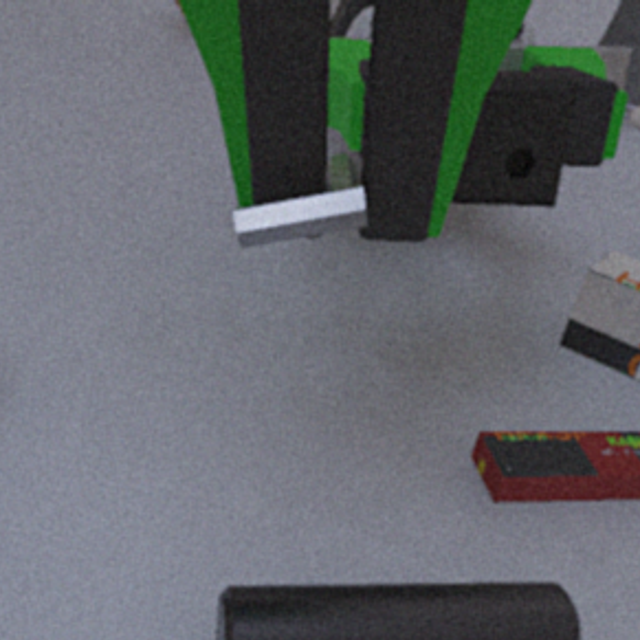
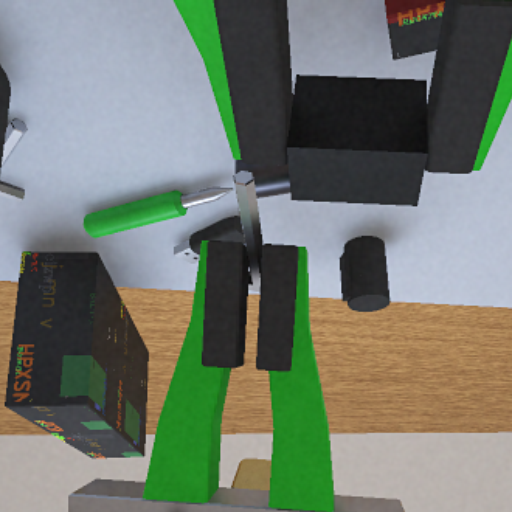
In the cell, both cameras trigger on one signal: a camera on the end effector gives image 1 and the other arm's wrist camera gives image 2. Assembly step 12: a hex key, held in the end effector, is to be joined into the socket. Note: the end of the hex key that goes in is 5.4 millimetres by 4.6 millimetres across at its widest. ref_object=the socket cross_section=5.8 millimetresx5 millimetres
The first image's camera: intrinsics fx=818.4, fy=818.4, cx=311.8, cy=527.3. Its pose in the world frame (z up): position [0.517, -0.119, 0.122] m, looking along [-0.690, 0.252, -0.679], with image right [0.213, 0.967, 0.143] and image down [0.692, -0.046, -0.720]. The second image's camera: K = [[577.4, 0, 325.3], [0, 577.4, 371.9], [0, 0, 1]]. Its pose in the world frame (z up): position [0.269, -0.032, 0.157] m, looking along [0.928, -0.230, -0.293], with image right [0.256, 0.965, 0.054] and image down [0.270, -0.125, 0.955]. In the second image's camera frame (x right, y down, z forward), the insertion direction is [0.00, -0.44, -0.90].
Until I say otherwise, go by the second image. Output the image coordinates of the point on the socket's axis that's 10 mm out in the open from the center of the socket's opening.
(376, 196)

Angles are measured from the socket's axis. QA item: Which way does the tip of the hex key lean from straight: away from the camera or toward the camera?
The tip leans 3° away from the camera.

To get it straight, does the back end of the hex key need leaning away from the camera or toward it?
Away from the camera

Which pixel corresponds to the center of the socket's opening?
(379, 164)

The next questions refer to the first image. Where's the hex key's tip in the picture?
(340, 168)

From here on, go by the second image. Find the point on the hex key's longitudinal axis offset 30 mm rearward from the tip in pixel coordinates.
(256, 260)

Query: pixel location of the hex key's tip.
(243, 177)

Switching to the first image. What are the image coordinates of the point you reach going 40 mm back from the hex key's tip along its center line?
(344, 208)

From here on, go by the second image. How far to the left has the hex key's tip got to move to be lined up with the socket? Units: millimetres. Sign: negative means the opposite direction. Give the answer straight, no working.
-31.6

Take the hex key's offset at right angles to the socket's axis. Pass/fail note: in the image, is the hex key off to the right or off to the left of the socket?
Off to the left

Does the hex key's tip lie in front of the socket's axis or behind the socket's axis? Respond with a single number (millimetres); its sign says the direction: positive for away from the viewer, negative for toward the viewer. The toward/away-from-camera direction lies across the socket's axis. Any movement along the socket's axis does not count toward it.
4.1

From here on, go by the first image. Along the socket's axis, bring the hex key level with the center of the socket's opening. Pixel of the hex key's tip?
(340, 161)

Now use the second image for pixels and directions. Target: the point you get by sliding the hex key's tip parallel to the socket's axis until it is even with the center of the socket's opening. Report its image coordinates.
(239, 156)

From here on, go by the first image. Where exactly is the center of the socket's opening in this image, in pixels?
(520, 163)

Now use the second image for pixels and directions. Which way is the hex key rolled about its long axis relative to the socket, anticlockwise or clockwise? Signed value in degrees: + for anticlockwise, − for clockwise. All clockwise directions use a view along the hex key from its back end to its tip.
12

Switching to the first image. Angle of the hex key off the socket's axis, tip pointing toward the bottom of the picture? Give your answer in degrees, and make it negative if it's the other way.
3

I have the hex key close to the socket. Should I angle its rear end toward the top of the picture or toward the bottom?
Bottom
